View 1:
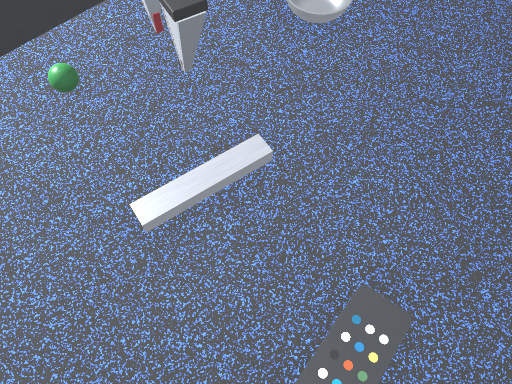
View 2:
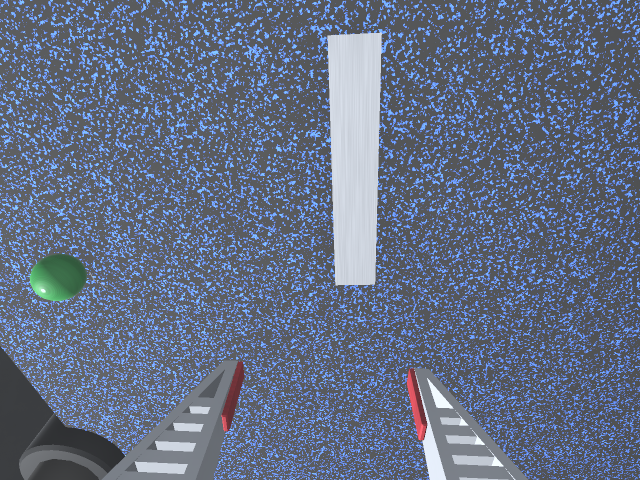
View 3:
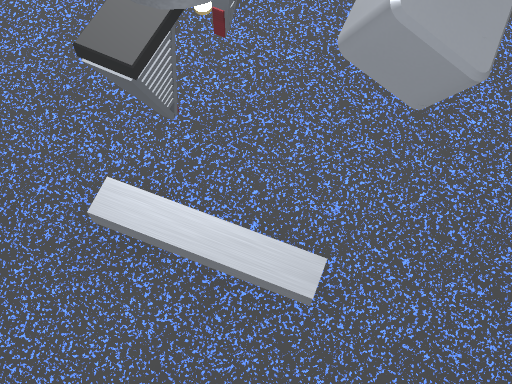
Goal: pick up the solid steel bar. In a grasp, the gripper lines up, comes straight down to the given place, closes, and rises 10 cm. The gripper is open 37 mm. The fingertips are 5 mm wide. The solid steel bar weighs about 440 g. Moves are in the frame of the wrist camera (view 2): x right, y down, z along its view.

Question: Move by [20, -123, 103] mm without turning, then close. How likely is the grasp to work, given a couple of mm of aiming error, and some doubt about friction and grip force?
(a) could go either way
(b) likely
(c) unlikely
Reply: a

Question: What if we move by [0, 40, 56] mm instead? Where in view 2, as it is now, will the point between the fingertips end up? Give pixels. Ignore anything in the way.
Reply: [323, 425]

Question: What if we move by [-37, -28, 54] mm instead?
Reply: [221, 244]

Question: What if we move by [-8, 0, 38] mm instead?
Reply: [298, 331]
